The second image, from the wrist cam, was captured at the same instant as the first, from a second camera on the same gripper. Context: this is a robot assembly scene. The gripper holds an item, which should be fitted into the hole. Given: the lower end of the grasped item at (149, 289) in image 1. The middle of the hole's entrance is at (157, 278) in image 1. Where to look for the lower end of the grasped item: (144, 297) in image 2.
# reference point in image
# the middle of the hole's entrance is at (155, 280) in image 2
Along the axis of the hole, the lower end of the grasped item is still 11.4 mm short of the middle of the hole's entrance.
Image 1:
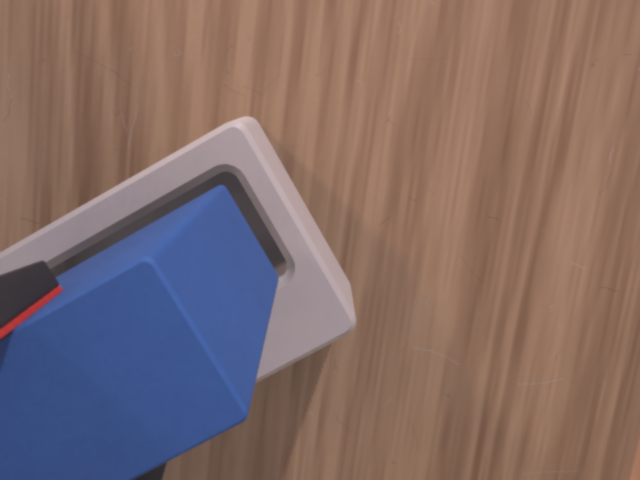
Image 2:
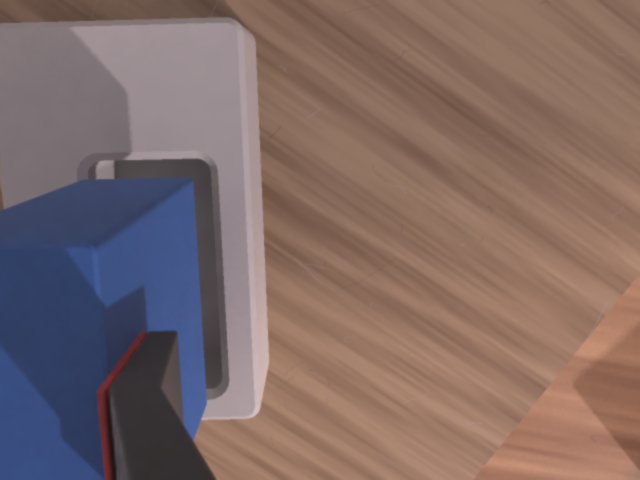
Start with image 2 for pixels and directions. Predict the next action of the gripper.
It's lined up and straight, so slide it straight in.
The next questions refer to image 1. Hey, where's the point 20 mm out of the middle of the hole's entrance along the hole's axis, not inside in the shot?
(136, 302)
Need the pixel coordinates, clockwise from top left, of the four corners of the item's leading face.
(20, 299), (223, 185), (278, 279), (79, 387)
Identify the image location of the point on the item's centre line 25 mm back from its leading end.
(118, 324)
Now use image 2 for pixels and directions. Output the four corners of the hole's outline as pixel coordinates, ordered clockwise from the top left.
(83, 161), (208, 158), (222, 392), (105, 394)
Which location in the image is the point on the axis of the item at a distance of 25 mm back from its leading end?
(113, 333)
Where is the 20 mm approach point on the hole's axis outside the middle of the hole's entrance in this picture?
(134, 304)
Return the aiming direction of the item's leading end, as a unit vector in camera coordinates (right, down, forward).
[0.00, -0.20, 0.98]
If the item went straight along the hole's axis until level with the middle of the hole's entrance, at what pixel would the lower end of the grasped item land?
(156, 284)
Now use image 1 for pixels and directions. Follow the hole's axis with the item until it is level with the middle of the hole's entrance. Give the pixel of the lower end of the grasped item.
(160, 276)
